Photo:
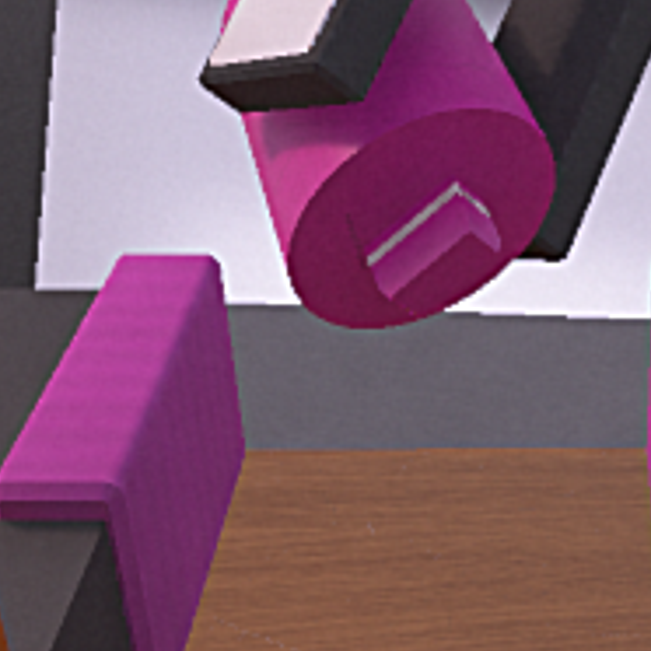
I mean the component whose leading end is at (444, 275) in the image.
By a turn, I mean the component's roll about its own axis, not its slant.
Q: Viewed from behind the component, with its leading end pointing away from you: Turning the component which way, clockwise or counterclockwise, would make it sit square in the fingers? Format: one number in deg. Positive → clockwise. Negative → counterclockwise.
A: 3
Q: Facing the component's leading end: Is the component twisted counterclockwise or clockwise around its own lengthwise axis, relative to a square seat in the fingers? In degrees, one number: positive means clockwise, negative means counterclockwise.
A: 3
